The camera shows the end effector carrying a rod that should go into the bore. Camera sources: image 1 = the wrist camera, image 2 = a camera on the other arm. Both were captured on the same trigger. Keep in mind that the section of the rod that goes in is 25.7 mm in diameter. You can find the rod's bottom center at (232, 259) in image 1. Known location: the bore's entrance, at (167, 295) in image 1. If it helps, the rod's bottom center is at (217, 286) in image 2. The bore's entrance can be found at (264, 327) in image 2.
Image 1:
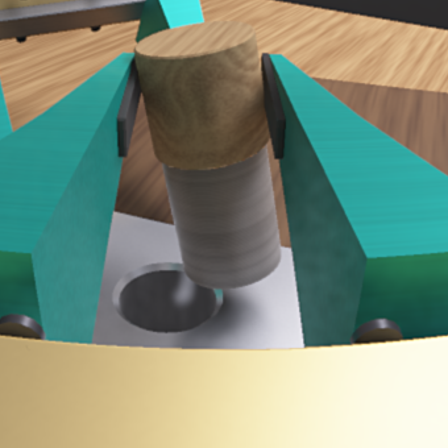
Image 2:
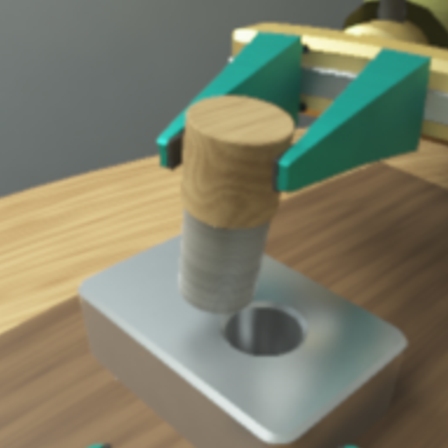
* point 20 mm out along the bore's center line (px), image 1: (166, 237)
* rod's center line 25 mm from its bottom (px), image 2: (225, 225)
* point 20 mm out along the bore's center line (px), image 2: (266, 277)
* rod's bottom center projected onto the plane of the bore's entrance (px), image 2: (217, 314)
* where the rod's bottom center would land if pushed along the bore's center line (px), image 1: (230, 293)
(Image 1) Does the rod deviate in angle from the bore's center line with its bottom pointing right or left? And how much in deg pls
10° right
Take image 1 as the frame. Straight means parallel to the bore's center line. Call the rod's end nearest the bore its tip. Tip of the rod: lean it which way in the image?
Left
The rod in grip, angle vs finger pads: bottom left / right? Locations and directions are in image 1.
right
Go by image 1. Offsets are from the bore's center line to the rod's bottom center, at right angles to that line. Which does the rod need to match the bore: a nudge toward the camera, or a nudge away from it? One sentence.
It needs a nudge toward the camera.
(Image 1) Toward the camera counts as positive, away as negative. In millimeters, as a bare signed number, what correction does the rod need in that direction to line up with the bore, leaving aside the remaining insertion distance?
1.3
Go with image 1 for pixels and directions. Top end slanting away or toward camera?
away
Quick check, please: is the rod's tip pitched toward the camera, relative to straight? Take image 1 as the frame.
Yes
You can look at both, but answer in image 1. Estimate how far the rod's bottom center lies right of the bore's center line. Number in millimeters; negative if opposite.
16.9
